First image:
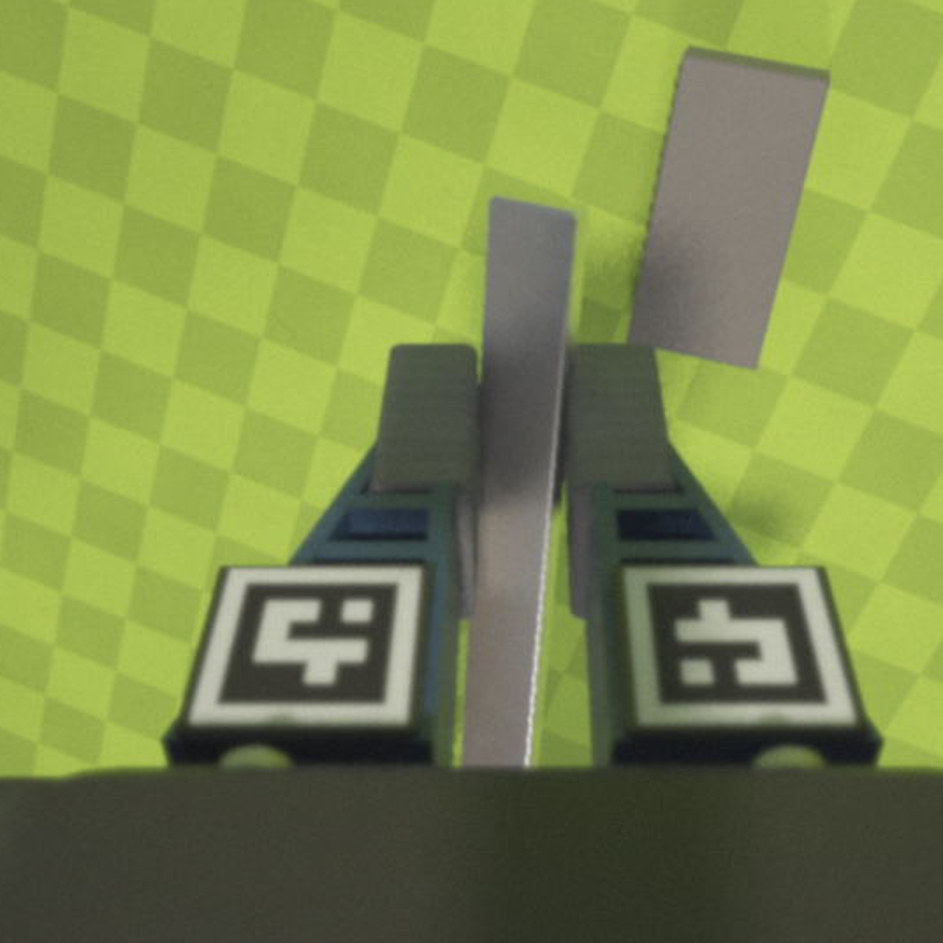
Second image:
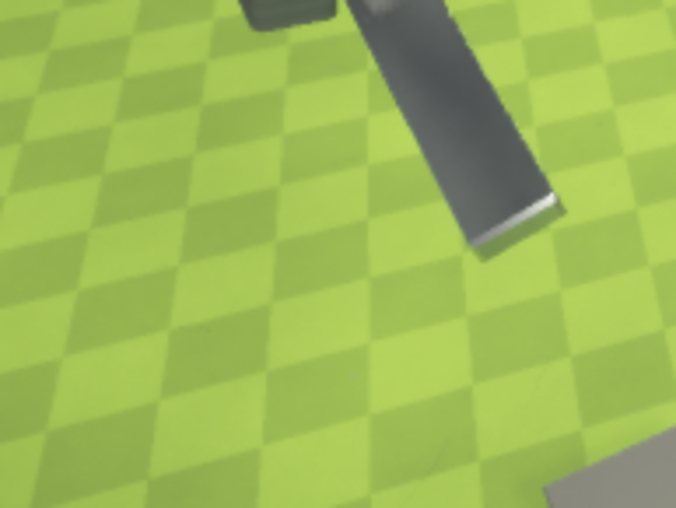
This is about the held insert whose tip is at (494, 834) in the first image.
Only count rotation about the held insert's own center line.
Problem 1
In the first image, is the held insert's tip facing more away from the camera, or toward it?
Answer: away
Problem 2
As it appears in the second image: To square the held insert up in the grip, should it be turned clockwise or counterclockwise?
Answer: clockwise
